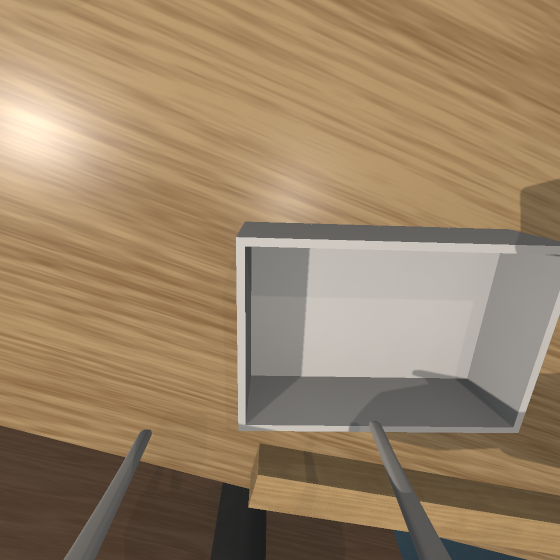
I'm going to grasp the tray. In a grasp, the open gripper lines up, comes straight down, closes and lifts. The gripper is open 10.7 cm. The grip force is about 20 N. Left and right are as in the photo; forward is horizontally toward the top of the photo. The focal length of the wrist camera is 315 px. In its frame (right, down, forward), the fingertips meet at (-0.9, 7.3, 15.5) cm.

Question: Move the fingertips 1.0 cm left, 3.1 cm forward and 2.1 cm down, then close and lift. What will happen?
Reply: It's held firmly, and lifts cleanly.

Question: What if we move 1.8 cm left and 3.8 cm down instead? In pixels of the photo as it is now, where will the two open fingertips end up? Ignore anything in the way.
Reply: (143, 384) and (321, 377)

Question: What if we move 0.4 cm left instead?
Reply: (142, 432) and (360, 423)

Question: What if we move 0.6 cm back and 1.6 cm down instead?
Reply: (163, 417) and (359, 410)

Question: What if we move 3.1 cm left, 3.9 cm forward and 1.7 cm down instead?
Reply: (91, 345) and (306, 338)
